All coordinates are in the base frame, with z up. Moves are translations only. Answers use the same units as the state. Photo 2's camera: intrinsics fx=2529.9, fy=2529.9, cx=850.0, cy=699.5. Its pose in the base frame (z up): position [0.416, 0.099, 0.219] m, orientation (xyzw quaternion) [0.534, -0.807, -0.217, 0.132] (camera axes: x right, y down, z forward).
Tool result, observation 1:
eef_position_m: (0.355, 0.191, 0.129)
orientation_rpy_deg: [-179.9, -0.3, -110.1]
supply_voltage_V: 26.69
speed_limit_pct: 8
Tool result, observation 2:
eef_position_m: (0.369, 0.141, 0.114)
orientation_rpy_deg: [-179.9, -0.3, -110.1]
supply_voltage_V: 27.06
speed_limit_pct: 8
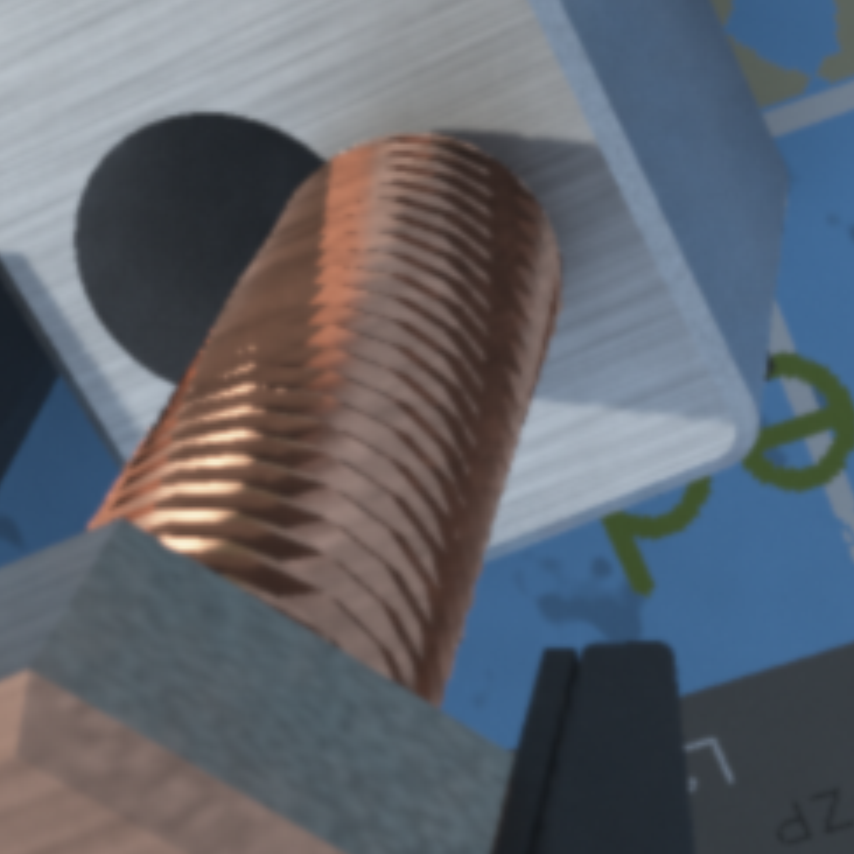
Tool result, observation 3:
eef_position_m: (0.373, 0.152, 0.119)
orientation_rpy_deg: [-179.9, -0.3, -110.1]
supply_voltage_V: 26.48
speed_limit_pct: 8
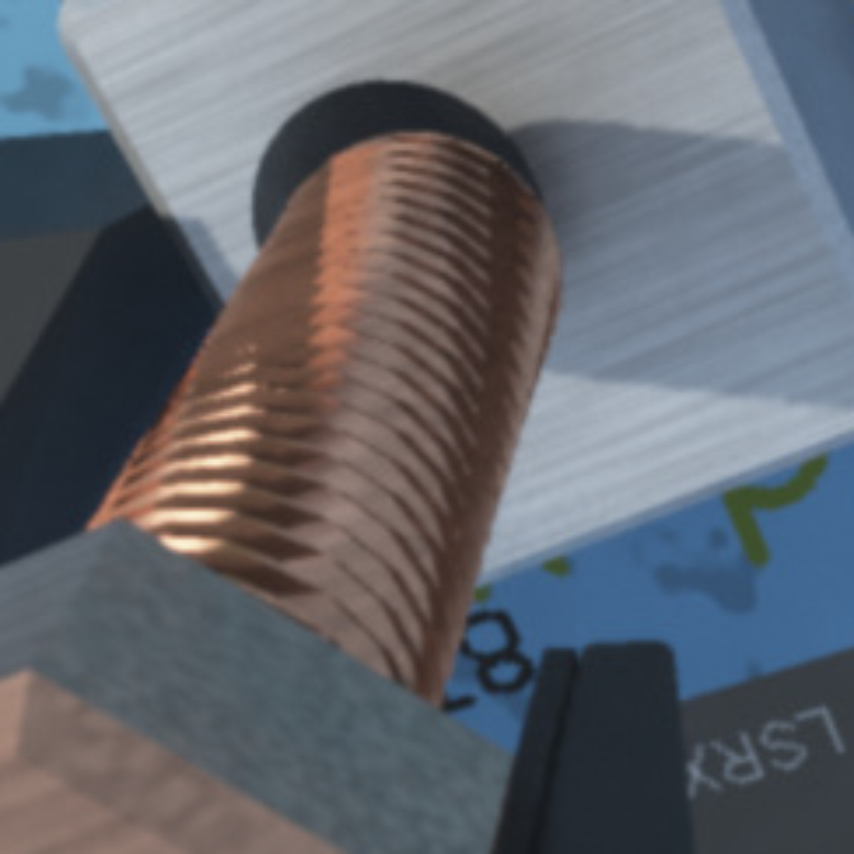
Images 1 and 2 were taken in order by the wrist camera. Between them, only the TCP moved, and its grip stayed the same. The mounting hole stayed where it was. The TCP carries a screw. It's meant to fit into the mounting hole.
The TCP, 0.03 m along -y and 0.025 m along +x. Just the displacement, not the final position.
(0.025, -0.030, 0.000)
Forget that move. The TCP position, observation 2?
(0.369, 0.141, 0.114)
